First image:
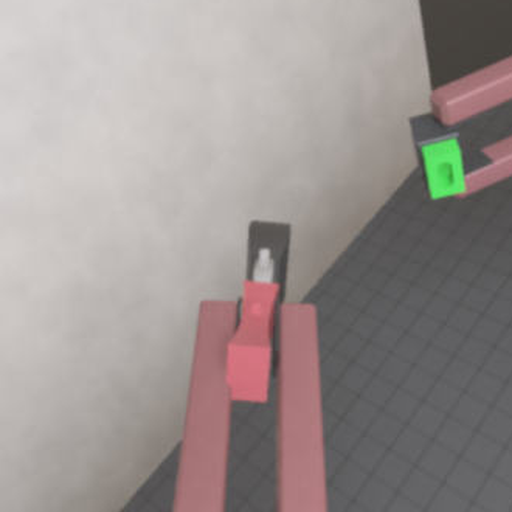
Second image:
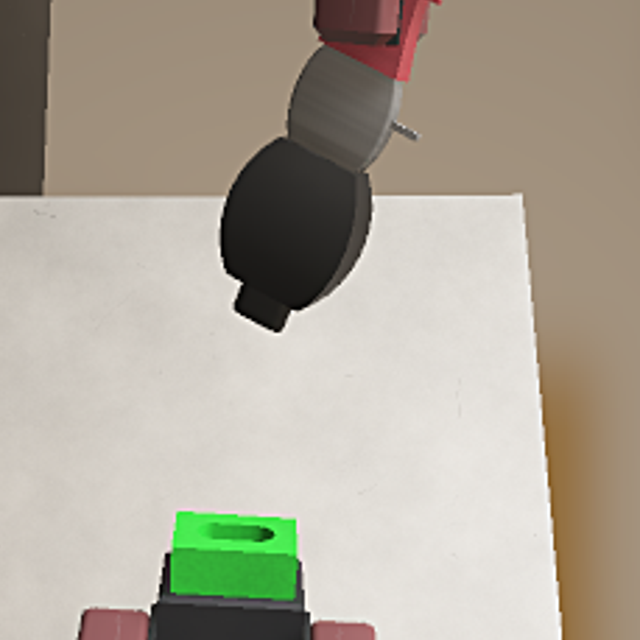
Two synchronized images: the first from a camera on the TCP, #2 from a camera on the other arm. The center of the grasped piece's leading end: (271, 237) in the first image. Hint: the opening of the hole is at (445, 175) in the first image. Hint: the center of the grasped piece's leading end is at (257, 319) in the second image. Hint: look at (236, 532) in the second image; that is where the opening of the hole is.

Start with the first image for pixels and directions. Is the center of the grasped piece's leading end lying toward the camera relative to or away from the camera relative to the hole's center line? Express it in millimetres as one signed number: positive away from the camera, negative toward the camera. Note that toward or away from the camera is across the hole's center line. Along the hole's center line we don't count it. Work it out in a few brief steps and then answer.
The first image: leading end at (271, 237), hole at (445, 175)
The second image: leading end at (257, 319), hole at (236, 532)
Let g be the gap along the axis, d the offset away from the first image's camera, and s the offset to the right in the first image
s ≈ -56.8 mm
In the first image it looks 0.1 mm out along the axis: 0.6 g + 0.77 d + 0.19 s = 0.1
In the second image it looks 36.6 mm out along the axis: 0.89 g + 0.04 d - 0.44 s = 36.6
Solving: g = 12.9 mm, d = 4.1 mm
=> 4.1

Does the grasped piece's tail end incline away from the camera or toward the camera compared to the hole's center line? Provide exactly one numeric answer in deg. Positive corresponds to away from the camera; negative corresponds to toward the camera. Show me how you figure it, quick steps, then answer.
Leading end at (271, 237)
50 mm back along its center line: (257, 318)
If it were straight, that would be at (268, 365)
The difference has a component of 41.7 px toward the camera
At about 2.71 px/mm, that's 41.7 / 2.71 = 15.4 mm
Its tail end leans asin(15.4 / 50) = 18° that way, so its leading end points away from the camera
=> -18

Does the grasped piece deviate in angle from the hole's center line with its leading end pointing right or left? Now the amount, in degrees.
Left, 1°

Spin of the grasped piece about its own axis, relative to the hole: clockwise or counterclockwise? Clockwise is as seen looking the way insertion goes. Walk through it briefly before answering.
Across its leading end, its midline runs from (265, 237) to (278, 238)
Matched to the hole, that would run from (265, 239) to (277, 236)
So it's rolled about 22° clockwise
=> Clockwise

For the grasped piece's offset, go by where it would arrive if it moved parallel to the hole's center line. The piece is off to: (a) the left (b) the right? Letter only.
a

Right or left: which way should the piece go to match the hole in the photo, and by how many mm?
Right, 56.8 mm

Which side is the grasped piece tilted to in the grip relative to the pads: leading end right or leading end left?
Right

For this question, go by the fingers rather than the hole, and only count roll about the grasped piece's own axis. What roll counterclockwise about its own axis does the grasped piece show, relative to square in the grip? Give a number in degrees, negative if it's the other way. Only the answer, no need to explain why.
-1

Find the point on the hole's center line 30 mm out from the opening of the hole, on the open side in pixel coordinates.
(466, 236)

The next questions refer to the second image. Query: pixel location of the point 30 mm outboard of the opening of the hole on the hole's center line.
(251, 304)

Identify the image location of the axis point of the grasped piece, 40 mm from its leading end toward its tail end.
(352, 88)

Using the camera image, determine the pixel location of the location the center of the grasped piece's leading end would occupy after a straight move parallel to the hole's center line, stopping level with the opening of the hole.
(252, 389)

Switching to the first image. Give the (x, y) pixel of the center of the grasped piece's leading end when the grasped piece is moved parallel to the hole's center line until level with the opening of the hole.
(272, 213)
